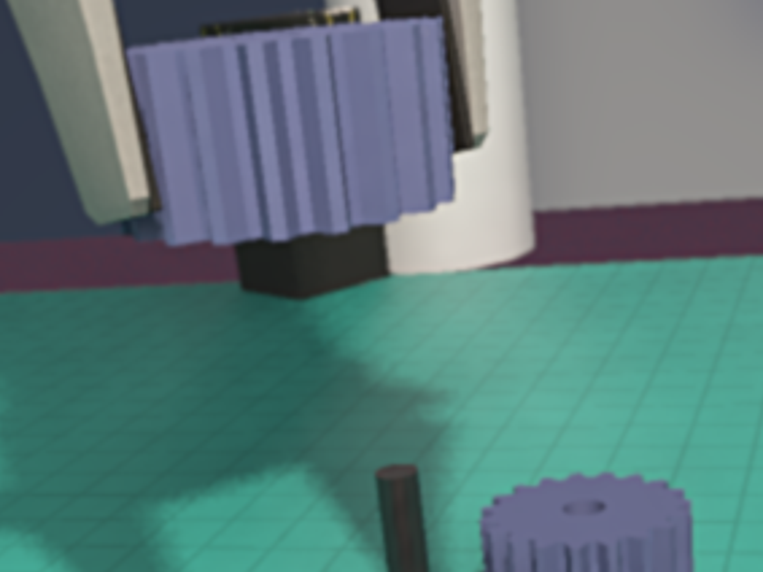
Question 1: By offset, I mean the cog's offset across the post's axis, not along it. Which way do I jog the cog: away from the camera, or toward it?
away
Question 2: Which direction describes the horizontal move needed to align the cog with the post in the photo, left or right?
Right
